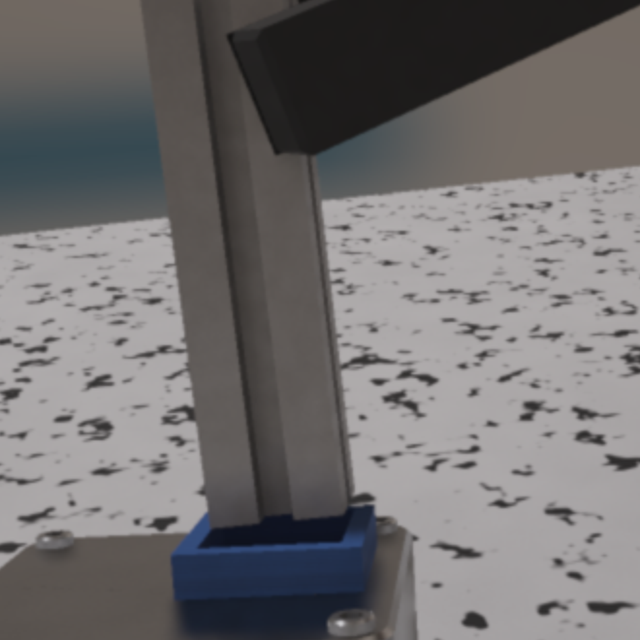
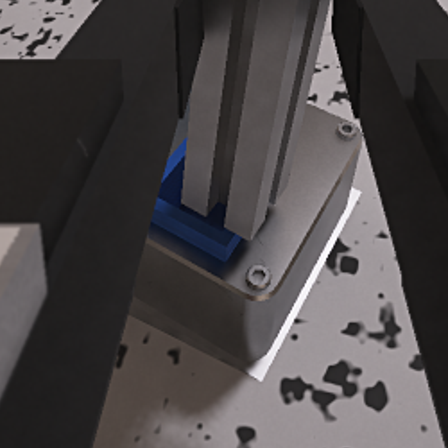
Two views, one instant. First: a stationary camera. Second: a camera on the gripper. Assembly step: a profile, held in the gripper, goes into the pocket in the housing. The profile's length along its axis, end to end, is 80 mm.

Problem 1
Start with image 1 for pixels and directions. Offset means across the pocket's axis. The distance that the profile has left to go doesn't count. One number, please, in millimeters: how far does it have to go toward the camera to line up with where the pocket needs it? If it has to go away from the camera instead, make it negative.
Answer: +8.0 mm
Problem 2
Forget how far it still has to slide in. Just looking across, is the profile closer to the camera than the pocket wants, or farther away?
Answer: farther away
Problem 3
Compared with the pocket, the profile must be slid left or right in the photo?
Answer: Left
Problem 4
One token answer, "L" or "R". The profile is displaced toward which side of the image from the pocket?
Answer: R
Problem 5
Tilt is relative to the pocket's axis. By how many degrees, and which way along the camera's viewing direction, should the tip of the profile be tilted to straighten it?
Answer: 3° away from the camera
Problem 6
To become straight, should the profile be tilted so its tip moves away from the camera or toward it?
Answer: It should be tilted so its tip moves away from the camera.
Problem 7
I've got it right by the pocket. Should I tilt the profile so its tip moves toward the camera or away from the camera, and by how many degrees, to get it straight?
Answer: Tip away from the camera, 3°
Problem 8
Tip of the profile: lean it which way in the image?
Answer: Left
